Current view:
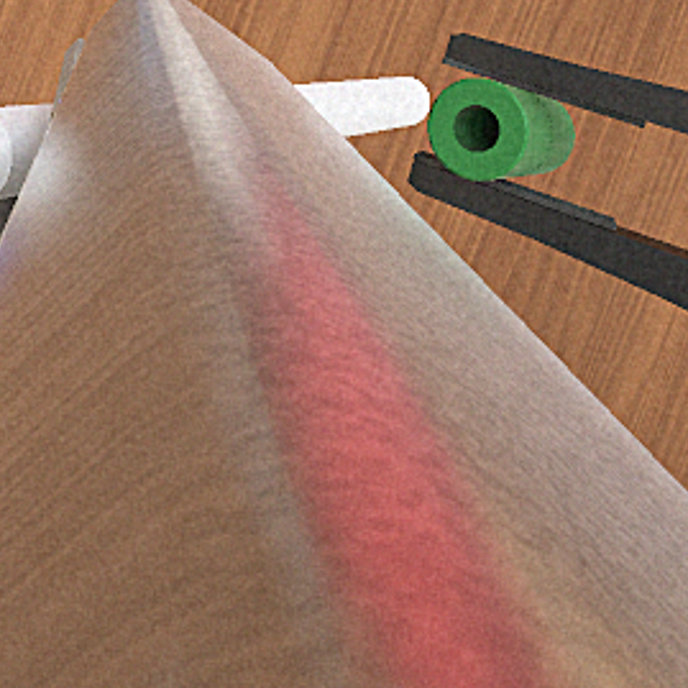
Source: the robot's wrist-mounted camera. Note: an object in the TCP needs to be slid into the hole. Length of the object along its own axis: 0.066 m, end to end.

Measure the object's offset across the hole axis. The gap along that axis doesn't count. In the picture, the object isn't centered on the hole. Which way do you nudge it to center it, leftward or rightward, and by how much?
Rightward, 1 mm
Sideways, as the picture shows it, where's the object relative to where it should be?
Too far left
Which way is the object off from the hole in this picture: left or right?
left
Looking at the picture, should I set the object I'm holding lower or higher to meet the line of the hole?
lower
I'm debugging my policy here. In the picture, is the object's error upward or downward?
Upward
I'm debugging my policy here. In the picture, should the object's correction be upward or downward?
Downward
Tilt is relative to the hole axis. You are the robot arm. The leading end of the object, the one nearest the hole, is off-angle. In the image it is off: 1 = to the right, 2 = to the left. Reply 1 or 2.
1
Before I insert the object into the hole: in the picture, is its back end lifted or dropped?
Dropped
